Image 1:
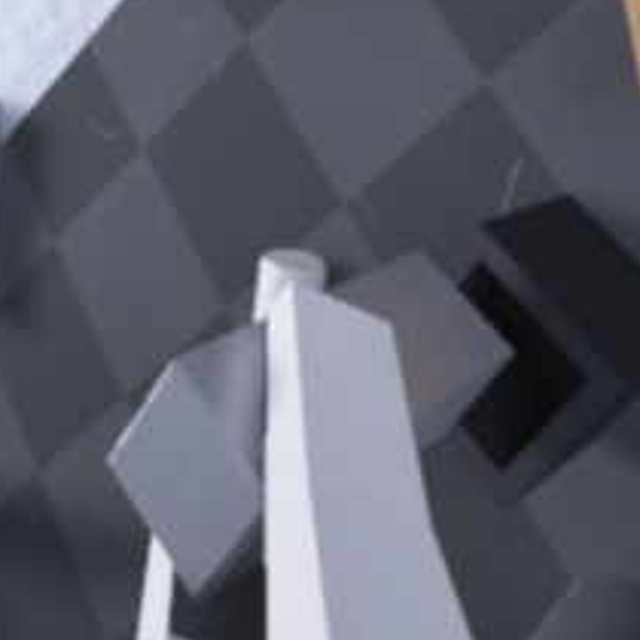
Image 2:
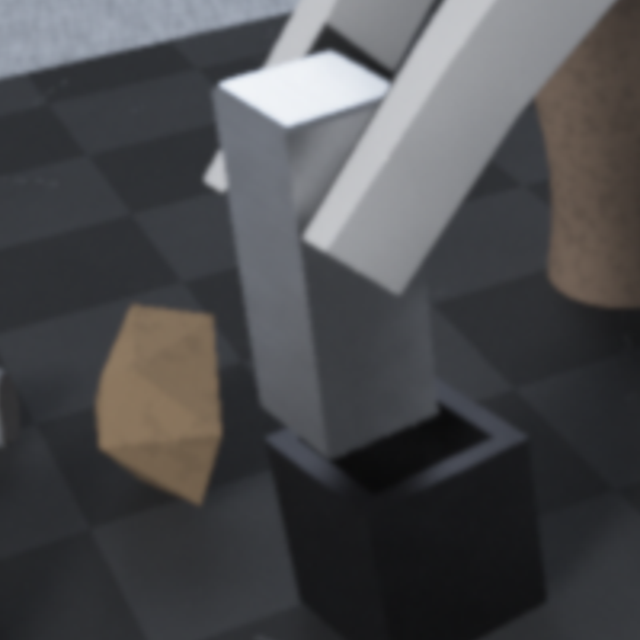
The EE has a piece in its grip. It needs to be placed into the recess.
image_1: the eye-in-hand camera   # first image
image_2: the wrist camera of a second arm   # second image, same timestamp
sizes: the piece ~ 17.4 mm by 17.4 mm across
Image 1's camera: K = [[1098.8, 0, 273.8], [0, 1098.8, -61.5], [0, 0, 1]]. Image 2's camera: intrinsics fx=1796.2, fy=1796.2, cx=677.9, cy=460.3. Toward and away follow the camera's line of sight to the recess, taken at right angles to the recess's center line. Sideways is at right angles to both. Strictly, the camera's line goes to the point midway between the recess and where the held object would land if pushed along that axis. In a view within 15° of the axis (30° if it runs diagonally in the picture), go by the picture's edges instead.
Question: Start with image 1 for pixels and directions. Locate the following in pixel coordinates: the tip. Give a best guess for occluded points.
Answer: [434, 339]
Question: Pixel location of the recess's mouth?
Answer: [490, 365]
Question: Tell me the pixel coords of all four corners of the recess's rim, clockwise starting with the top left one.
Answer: [480, 257], [590, 378], [500, 475], [402, 353]
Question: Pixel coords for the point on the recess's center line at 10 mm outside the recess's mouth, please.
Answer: [452, 386]
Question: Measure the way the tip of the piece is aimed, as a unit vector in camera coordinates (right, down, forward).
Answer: [0.65, -0.03, 0.76]
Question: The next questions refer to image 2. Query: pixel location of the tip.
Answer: [349, 413]
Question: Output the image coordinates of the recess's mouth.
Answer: [395, 437]
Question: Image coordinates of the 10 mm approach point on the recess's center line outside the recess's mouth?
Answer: [385, 377]
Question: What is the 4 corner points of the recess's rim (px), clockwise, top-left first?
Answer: [296, 438], [415, 384], [495, 437], [373, 495]
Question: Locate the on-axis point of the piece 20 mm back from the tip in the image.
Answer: [334, 286]
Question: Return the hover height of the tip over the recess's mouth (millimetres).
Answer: 6.7
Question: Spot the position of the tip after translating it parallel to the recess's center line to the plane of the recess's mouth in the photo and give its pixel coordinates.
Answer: [357, 454]
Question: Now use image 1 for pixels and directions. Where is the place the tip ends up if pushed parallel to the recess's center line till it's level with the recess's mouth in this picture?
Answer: [460, 327]
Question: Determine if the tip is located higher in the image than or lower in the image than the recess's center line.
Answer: Higher
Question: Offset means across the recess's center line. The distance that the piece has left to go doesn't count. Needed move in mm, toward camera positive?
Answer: 1.7 mm
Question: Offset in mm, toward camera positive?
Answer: -1.7 mm
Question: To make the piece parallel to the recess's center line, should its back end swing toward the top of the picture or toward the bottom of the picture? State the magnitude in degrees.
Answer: 2° up
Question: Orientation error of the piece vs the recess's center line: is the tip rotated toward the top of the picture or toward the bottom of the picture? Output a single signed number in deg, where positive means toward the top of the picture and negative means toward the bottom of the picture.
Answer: +2
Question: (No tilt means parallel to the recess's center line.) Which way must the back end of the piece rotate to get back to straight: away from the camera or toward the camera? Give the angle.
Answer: Toward the camera, 2°
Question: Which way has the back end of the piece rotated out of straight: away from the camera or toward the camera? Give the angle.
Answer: Away from the camera, 2°
